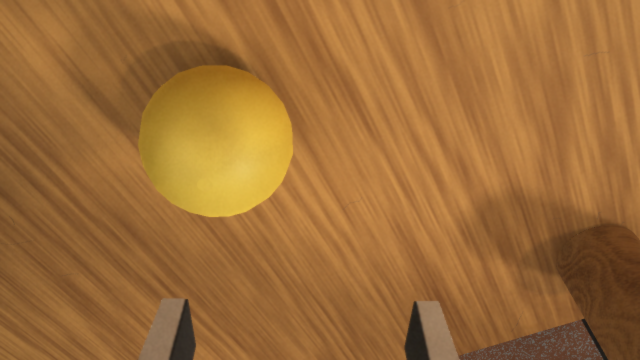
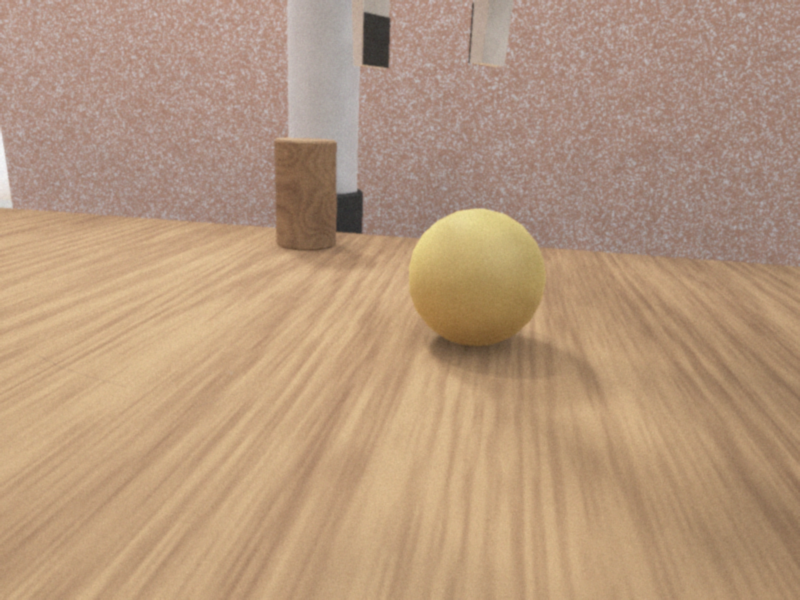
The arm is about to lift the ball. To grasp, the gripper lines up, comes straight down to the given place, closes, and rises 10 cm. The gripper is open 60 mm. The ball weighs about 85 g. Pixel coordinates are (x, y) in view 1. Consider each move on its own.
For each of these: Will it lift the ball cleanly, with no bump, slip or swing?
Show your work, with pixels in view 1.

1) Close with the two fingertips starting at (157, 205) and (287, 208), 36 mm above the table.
Way in: clear.
The fingers overlap it by 18 mm from their tips.
They meet a corner or a slope.
That's too steep for friction to hold.
Answer: No.

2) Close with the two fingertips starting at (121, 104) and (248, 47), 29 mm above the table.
Way in: clear.
The fingers overlap it by 28 mm from their tips.
They only catch its edge, so the first finger pushes it aside.
Answer: No.
